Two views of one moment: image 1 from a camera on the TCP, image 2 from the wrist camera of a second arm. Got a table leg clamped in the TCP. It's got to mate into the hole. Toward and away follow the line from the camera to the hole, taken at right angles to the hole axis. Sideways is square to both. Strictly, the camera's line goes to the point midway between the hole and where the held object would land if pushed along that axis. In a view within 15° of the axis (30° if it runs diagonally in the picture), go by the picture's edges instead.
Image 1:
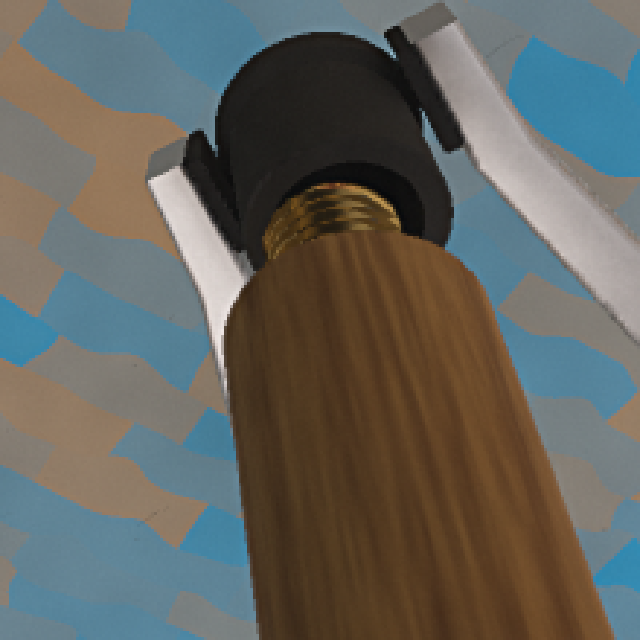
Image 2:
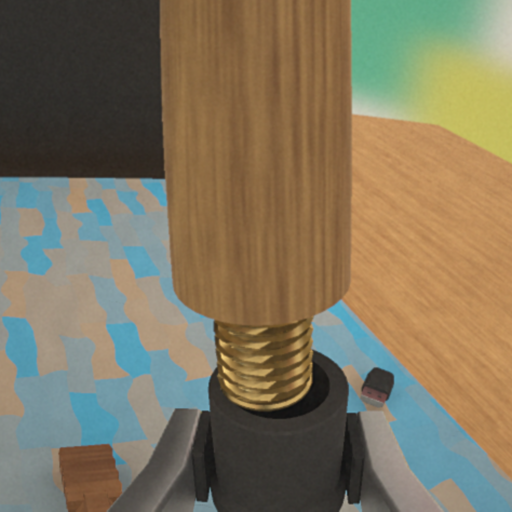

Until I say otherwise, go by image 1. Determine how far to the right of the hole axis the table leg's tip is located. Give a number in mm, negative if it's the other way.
-2.1
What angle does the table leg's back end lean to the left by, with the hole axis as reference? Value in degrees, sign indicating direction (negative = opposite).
+1
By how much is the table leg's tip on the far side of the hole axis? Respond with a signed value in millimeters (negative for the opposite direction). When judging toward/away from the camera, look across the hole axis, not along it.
+0.6
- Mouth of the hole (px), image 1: (347, 228)
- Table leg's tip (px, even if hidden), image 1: (330, 238)
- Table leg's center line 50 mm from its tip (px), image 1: (407, 557)
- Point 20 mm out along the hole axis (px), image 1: (378, 327)
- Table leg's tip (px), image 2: (265, 382)
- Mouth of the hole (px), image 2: (278, 383)
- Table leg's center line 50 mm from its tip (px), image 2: (256, 79)
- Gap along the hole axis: 0.3 mm
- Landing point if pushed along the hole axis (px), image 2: (265, 383)
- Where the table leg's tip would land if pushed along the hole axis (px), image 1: (330, 237)
